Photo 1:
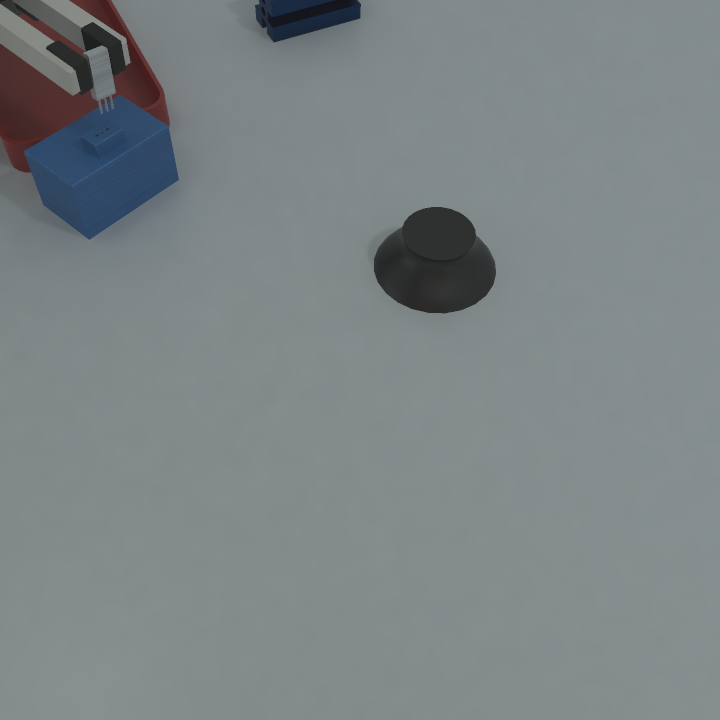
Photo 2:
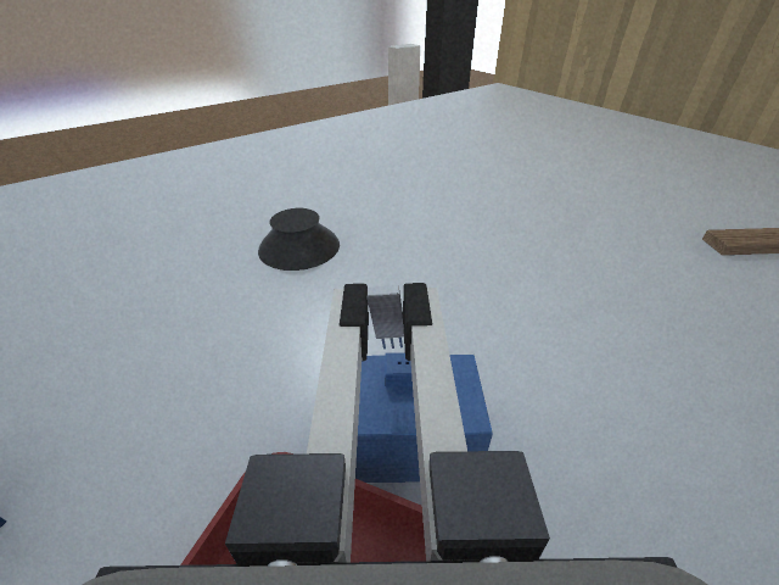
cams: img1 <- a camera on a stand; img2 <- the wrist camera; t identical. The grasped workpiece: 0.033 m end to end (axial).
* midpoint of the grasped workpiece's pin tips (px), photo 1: (107, 111)
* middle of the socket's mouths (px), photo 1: (101, 132)
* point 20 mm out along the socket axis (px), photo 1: (93, 100)
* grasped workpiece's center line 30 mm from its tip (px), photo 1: (96, 56)
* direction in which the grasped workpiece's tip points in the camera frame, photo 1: [-0.02, 0.71, 0.70]
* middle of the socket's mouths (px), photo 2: (407, 362)
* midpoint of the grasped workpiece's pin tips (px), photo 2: (393, 347)
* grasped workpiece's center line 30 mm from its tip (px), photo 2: (383, 296)
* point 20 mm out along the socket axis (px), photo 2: (408, 329)
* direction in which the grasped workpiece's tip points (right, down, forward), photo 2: [0.12, 0.70, 0.70]
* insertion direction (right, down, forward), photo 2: [0.00, 0.77, 0.63]
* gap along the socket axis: 9.7 mm
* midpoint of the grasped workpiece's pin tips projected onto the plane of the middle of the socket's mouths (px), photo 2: (393, 362)
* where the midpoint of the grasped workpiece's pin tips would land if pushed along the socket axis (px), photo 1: (111, 126)
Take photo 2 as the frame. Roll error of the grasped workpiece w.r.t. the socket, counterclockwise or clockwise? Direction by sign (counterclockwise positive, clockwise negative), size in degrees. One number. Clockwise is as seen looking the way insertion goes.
-1
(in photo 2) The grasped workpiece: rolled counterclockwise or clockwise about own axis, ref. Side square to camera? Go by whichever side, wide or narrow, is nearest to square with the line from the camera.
clockwise
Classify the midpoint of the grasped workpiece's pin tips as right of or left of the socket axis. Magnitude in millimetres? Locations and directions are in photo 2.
left, 6.2 mm
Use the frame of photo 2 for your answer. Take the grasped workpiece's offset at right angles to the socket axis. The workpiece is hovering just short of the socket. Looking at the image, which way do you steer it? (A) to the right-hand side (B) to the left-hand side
A
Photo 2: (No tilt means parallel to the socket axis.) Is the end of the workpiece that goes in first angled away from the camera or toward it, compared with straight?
away
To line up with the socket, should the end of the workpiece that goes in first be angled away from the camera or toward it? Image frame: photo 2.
toward
